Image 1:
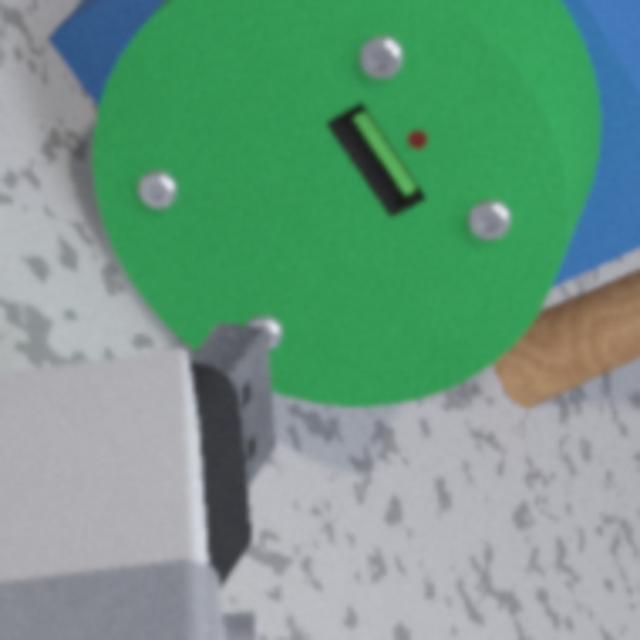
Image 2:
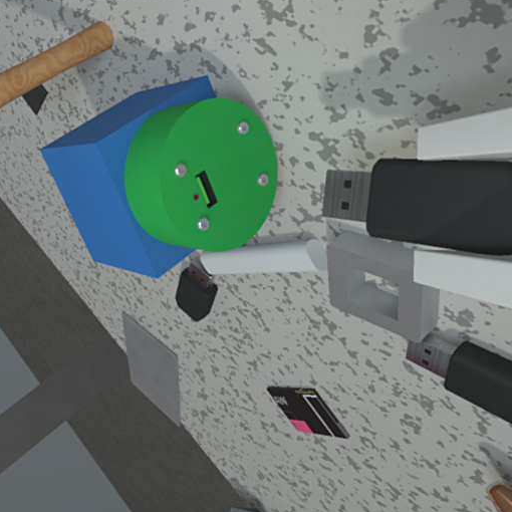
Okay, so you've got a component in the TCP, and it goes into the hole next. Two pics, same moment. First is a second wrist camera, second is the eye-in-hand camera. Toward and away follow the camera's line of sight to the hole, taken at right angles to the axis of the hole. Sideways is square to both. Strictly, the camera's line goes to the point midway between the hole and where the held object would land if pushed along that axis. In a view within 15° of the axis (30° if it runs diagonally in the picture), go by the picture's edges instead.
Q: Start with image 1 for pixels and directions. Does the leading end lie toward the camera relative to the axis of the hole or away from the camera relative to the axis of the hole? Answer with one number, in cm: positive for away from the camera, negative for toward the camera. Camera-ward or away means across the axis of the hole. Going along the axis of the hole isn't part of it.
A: 0.0

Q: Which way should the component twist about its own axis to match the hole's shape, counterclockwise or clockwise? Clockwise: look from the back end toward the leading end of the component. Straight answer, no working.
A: counterclockwise

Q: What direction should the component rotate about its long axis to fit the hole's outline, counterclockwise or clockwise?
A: counterclockwise

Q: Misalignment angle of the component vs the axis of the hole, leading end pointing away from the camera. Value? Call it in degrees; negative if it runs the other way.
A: 2

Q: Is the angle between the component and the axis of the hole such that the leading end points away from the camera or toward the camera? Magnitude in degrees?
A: 2° away

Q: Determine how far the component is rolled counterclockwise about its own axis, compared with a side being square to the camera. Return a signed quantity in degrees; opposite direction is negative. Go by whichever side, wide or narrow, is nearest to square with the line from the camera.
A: 36
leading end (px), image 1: (248, 385)
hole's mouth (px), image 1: (376, 161)
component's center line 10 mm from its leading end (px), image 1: (204, 444)
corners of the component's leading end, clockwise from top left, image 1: (217, 321), (267, 325), (277, 448), (229, 442)
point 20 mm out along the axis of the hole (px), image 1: (320, 258)
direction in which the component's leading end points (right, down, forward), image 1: [0.41, -0.57, 0.71]
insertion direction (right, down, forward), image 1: [0.37, -0.62, 0.69]
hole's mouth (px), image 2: (206, 189)
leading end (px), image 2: (329, 193)
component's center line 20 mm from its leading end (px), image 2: (419, 201)
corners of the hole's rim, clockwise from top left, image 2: (194, 176), (204, 169), (218, 201), (208, 209)
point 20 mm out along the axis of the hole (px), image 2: (257, 190)
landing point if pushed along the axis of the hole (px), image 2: (206, 189)
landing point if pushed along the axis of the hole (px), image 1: (377, 160)

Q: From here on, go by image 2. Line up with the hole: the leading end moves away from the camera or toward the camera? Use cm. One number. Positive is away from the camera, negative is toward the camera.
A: 0.0
